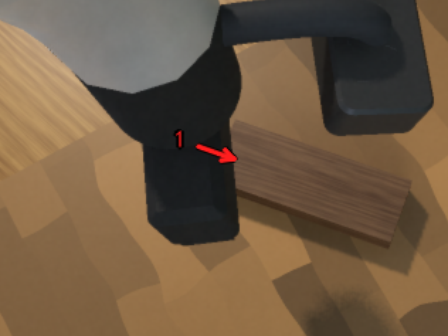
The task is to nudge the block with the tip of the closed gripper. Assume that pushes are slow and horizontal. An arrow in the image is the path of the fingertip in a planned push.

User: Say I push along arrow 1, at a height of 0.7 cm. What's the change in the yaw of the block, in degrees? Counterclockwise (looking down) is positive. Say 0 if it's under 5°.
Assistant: 0
